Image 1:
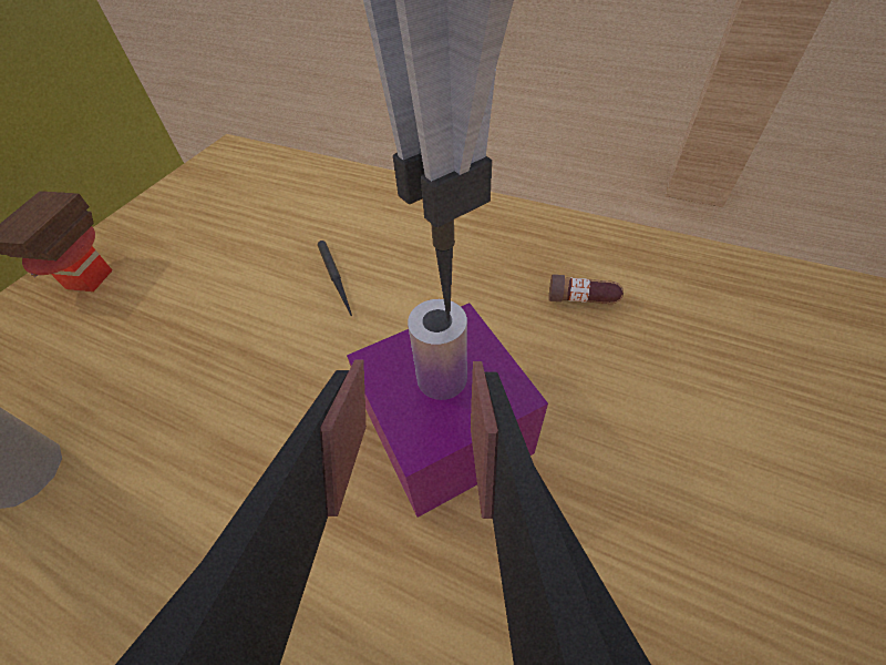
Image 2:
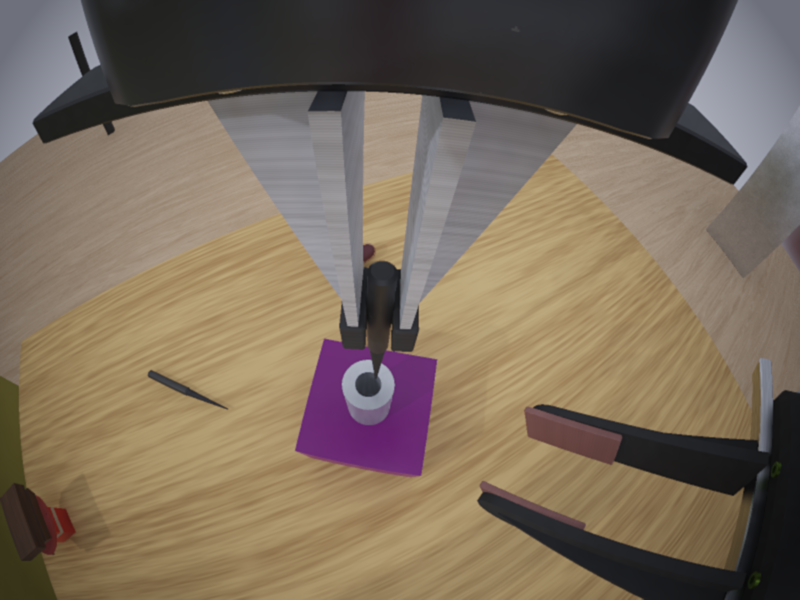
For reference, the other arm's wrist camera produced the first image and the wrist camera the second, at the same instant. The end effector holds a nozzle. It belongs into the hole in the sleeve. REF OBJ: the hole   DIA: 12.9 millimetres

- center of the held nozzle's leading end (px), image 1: x=448, y=320
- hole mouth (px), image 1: x=437, y=320
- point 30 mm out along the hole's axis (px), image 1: x=433, y=268
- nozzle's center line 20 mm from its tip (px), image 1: x=446, y=287
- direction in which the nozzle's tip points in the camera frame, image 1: [0.06, 0.62, 0.78]
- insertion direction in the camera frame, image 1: [0.05, 0.63, 0.78]
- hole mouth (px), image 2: x=368, y=384
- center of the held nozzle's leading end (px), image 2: x=375, y=377
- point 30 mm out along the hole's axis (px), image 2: x=367, y=363
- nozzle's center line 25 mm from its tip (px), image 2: x=376, y=360
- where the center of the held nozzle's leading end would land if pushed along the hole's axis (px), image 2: x=375, y=378
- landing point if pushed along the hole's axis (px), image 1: x=448, y=321
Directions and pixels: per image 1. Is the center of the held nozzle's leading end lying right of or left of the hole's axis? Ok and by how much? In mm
4.8 mm right
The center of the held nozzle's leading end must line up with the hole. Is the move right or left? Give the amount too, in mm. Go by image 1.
4.8 mm left
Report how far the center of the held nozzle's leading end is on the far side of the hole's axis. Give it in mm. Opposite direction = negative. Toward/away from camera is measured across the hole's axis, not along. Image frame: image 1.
-1.1
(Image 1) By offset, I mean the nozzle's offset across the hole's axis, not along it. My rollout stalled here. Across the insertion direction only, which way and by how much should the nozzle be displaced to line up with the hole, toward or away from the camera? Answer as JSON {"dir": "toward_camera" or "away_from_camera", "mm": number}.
{"dir": "away_from_camera", "mm": 1.1}
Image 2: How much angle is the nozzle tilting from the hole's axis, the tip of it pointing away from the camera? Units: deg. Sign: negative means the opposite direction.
1
